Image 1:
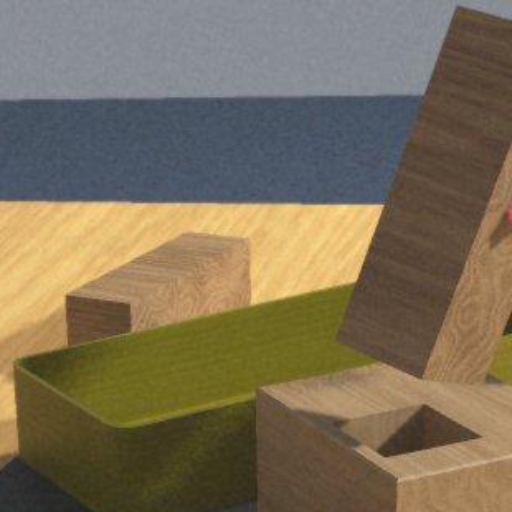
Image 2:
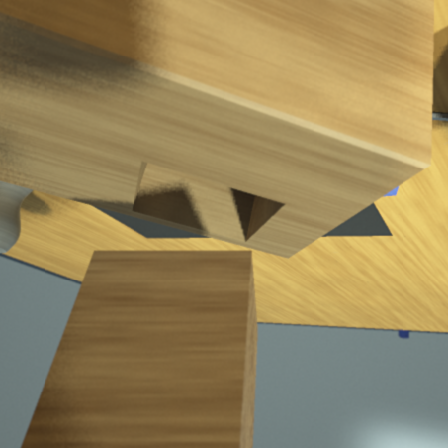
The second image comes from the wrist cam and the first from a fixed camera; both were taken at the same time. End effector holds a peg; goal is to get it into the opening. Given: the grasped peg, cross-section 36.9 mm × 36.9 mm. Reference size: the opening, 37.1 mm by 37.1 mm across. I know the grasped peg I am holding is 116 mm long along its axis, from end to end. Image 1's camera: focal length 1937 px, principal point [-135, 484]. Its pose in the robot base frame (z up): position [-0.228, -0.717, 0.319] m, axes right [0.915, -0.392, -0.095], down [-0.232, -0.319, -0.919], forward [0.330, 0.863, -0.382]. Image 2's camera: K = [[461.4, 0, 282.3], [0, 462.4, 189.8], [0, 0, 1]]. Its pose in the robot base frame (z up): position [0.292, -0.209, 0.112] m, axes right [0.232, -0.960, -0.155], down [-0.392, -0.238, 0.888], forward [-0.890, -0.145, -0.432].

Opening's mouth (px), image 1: [405, 430]
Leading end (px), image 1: [408, 363]
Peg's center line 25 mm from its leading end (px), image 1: [434, 293]
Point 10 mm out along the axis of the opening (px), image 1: [405, 402]
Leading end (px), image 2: [184, 294]
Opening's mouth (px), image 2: [202, 207]
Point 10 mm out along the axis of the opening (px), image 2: [193, 240]
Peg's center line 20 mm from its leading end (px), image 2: [171, 369]
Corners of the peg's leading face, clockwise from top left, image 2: [93, 250], [251, 250], [257, 330], [130, 330]
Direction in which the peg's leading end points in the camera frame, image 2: [0.00, -0.69, 0.72]
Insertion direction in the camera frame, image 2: [0.16, -0.89, 0.43]
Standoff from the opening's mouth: 24.7 mm
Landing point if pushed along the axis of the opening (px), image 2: [206, 208]
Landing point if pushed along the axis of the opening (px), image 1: [407, 431]

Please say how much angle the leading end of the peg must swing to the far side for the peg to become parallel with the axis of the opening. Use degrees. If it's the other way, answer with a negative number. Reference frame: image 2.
-22

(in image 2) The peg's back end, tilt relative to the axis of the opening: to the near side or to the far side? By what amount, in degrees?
22 deg to the near side

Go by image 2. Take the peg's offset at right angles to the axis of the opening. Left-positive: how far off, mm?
-1.2 mm

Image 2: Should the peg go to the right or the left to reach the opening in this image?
The left

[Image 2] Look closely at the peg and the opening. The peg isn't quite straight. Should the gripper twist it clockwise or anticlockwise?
clockwise

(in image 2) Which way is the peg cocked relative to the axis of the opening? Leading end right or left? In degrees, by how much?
3 deg left

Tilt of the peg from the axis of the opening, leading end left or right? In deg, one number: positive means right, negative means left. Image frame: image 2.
-3
